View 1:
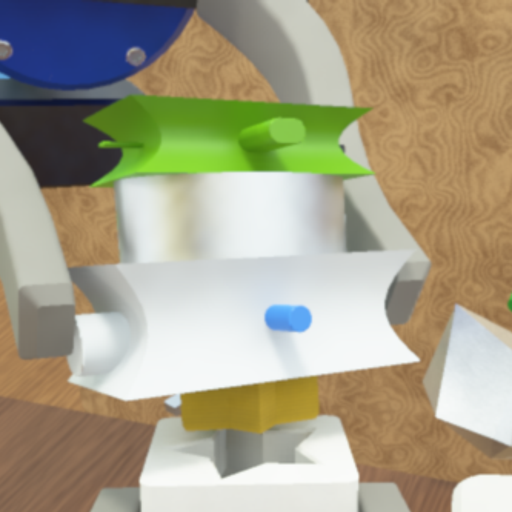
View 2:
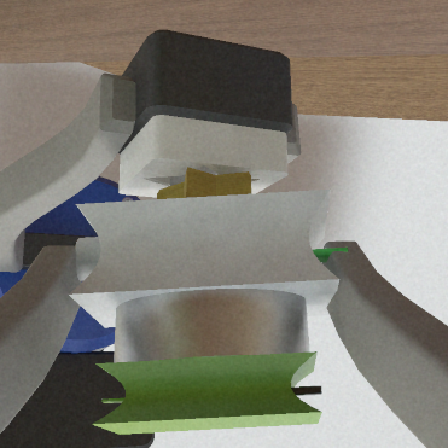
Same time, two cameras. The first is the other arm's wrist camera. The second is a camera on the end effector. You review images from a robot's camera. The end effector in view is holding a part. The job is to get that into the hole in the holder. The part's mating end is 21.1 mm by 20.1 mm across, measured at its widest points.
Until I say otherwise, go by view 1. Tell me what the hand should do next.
Swing the part's rear end 3° to the right and 8° toward the viewer, pivoting on its tip. Roll it 28° clockwise, as seen from its rear end. Shift the part 5.5 mm toward the viewer. Then slide it straight in.
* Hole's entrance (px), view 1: x=249, y=446
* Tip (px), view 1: x=248, y=421
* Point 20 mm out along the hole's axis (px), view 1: x=248, y=316
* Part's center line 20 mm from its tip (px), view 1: x=240, y=292
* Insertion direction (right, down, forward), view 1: [-0.01, 0.96, 0.27]
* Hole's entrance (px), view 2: x=200, y=183
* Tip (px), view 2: x=209, y=186
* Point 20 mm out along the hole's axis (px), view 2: x=200, y=276
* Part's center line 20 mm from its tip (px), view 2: x=210, y=279
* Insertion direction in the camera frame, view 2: [-0.03, -0.95, 0.31]
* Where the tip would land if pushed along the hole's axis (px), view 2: x=209, y=177
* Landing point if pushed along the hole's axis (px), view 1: x=248, y=434
